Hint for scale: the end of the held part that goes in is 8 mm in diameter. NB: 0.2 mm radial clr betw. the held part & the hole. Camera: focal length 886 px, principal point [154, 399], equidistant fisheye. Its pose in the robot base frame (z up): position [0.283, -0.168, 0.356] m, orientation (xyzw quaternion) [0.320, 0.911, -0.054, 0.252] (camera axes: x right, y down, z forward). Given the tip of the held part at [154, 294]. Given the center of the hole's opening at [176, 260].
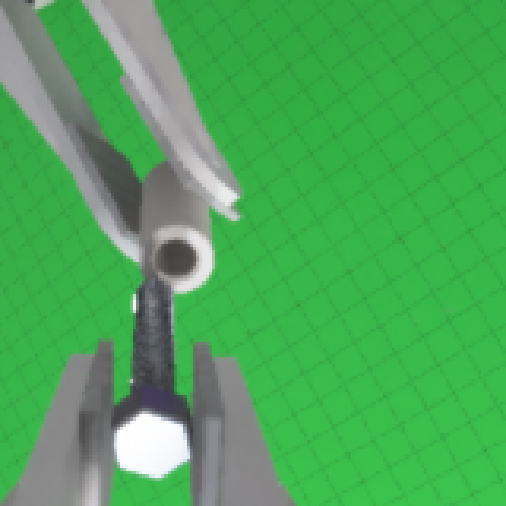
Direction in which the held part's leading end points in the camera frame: [0.01, -0.56, 0.83]
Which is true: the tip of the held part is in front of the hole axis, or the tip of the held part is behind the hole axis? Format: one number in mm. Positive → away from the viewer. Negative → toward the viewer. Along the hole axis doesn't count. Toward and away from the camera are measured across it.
8
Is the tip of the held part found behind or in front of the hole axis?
Behind
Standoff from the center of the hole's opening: 0 mm
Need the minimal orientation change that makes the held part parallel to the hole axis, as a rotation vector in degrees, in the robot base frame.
[0, 0, 0]
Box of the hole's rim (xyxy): [155, 241, 197, 279]
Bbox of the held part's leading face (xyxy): [136, 277, 173, 310]
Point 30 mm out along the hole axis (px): [178, 335]
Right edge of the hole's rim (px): [197, 260]
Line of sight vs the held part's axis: 27.5°
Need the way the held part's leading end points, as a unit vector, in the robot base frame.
[0.00, -0.65, -0.76]
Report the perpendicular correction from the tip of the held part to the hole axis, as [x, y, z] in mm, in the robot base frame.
[-8.5, -1.4, 1.2]
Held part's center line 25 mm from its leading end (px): [153, 358]
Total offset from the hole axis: 9 mm
